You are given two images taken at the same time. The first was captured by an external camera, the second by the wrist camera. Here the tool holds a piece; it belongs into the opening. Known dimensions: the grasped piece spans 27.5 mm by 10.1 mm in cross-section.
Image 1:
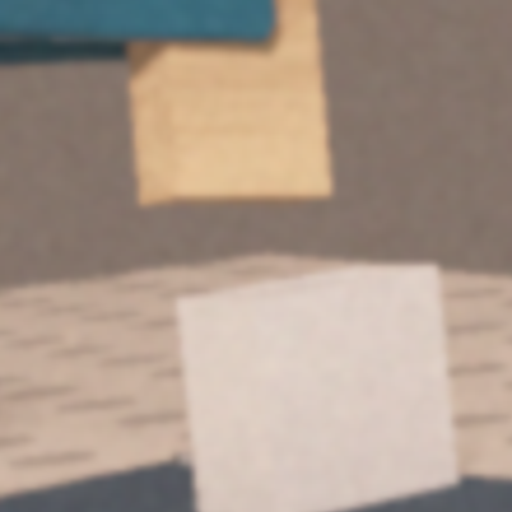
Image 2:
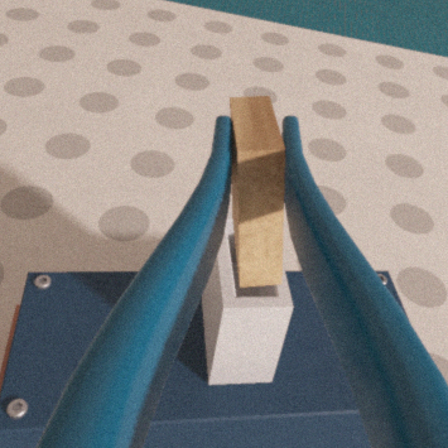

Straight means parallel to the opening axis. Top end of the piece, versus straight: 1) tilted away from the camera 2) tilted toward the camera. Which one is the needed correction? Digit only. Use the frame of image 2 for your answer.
2

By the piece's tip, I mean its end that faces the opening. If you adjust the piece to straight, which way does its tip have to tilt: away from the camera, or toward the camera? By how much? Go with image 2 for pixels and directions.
Away from the camera, 5 degrees

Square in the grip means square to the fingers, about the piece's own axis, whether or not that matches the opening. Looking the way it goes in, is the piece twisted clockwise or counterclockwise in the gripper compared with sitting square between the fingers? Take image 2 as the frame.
It's twisted counterclockwise in the gripper.

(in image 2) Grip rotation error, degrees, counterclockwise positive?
+6°

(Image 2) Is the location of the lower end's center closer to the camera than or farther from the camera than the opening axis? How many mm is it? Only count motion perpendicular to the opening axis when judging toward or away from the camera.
11 mm closer

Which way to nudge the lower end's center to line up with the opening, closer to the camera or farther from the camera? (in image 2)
Farther

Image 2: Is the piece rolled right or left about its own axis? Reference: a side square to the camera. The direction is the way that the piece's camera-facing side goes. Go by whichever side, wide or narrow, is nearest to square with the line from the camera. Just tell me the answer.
Right

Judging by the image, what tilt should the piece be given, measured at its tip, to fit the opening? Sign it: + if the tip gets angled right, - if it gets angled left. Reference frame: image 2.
-10°

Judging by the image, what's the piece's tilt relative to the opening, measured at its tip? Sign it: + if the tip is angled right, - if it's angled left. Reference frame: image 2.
10°

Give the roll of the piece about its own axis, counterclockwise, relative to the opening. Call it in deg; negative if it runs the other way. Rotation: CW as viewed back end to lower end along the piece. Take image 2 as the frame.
-3

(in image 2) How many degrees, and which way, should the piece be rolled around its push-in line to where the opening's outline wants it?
3° counterclockwise.
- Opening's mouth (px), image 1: (307, 282)
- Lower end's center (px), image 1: (236, 200)
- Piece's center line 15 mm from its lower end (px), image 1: (228, 100)
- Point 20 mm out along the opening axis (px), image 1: (294, 149)
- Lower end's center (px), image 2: (255, 248)
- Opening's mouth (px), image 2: (249, 255)
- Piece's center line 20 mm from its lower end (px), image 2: (255, 182)
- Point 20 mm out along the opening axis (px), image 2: (260, 202)
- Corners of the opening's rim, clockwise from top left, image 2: (225, 220), (260, 220), (276, 295), (236, 295)
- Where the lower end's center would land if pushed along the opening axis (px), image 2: (247, 284)
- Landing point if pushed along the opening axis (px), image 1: (245, 291)
